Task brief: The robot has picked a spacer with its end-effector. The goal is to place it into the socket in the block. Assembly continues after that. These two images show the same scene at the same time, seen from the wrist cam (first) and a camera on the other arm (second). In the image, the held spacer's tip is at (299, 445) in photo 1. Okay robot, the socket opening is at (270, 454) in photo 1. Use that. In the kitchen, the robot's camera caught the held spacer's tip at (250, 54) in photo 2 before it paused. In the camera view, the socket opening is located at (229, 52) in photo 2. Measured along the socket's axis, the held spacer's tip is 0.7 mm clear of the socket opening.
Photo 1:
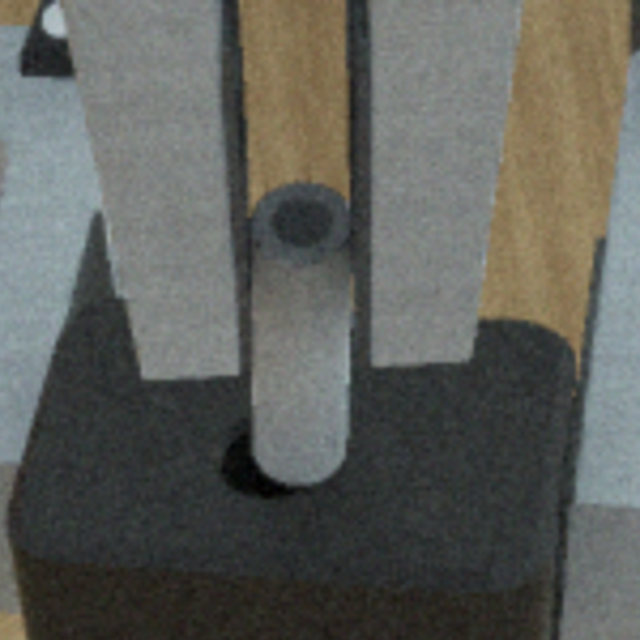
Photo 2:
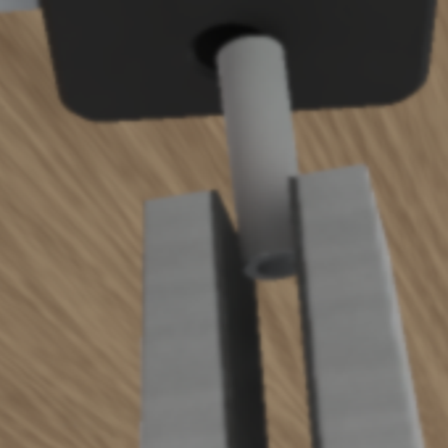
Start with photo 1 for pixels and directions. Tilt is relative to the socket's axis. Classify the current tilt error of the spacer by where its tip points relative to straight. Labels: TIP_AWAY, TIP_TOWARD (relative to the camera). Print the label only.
TIP_AWAY
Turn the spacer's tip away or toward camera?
toward
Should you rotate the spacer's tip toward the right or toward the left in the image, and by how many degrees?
Toward the right, 1.8°
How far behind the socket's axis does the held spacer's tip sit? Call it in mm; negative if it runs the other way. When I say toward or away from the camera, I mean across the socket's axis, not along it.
-0.1
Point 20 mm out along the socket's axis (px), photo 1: (257, 226)
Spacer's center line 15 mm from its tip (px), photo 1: (301, 309)
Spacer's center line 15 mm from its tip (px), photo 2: (266, 187)
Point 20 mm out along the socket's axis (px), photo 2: (235, 212)
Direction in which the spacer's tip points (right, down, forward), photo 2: [-0.08, -0.94, 0.32]
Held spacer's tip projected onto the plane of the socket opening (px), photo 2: (249, 49)
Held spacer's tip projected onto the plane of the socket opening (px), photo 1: (300, 453)
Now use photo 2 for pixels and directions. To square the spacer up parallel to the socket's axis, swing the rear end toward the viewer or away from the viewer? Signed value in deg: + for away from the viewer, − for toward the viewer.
-10.5
